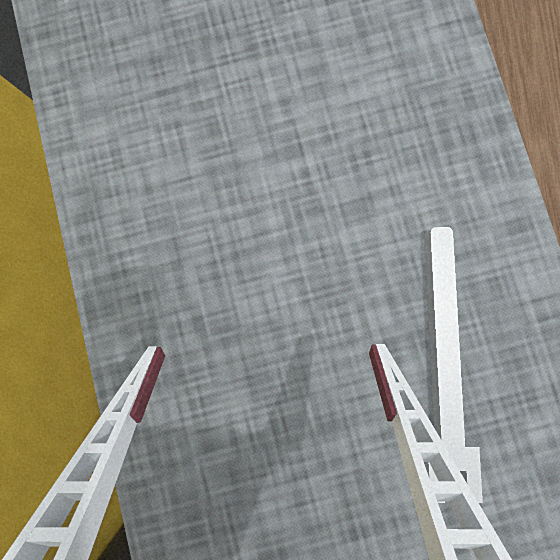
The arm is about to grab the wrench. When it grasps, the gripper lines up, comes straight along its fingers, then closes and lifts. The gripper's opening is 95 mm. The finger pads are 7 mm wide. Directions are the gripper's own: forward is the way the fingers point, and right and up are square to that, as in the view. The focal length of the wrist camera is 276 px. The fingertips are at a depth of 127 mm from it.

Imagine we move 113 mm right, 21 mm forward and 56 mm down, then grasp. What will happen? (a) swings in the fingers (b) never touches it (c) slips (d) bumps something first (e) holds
e
